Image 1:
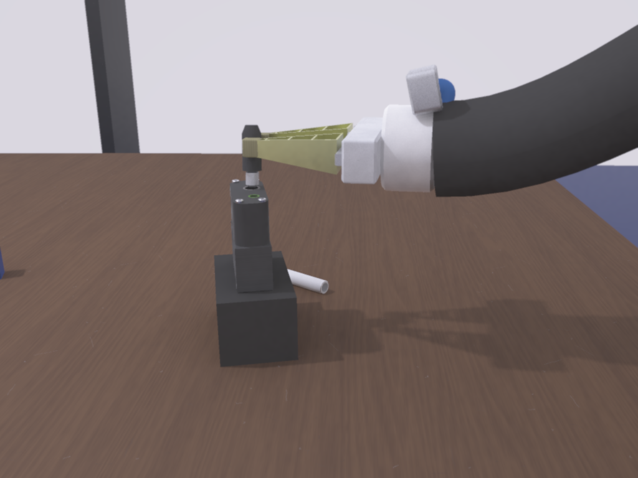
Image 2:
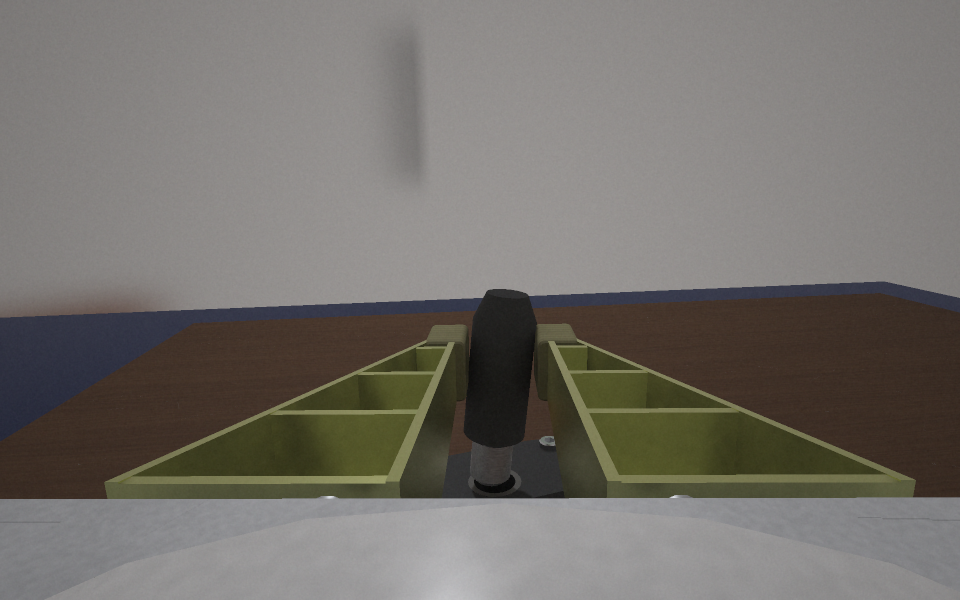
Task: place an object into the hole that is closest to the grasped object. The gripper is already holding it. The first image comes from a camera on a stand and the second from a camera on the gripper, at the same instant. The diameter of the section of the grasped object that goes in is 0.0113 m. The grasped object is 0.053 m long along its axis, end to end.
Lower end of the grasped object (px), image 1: [252, 186]
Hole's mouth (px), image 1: [251, 187]
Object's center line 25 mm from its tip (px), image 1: [251, 157]
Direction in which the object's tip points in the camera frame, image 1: [-0.01, 0.98, 0.22]
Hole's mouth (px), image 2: [494, 481]
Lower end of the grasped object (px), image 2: [489, 478]
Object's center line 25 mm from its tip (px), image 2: [497, 394]
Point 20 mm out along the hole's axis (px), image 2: [493, 415]
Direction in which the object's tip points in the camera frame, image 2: [-0.09, 0.97, 0.22]
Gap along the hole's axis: 1.8 mm
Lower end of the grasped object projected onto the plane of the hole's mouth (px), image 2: [489, 483]
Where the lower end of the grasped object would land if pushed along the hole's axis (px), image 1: [252, 188]
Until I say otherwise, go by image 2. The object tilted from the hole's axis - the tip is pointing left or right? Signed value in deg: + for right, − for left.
-6
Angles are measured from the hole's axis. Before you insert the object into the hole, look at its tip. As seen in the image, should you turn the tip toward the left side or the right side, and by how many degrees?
The right side, 6 degrees
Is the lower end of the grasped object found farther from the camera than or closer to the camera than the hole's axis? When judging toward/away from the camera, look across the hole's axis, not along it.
Closer
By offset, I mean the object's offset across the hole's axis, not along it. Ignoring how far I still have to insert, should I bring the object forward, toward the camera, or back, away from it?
I should bring it back.
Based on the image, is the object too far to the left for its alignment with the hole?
Yes
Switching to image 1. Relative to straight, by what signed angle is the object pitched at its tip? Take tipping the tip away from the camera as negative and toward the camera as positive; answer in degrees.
+6°
